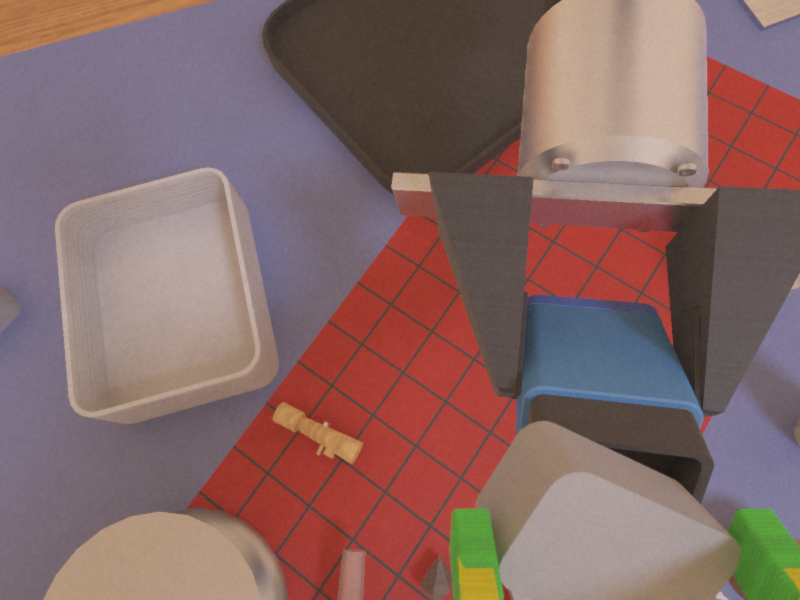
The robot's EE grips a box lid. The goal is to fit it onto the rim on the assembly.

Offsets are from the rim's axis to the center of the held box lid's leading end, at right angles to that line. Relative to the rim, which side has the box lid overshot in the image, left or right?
Left
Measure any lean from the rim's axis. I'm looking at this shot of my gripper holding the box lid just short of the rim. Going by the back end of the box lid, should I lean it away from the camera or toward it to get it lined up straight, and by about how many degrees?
Away from the camera, 7°
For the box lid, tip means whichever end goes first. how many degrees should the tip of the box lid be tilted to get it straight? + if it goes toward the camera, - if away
+7°
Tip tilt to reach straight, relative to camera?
7° toward the camera.
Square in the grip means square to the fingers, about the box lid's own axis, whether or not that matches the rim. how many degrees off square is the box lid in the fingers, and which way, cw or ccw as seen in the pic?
28° cw
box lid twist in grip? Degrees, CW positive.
+28°
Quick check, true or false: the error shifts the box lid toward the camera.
True
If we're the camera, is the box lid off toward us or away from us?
toward us
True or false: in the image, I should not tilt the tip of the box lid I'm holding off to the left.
True
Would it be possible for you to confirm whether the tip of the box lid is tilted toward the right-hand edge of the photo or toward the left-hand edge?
It is tilted toward the left-hand edge.
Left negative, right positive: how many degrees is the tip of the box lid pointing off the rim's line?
-19°
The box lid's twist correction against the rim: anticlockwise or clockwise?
The twist correction is anticlockwise.
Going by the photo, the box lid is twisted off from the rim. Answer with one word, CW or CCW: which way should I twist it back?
CCW
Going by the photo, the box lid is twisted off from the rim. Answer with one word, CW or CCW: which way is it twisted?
CW
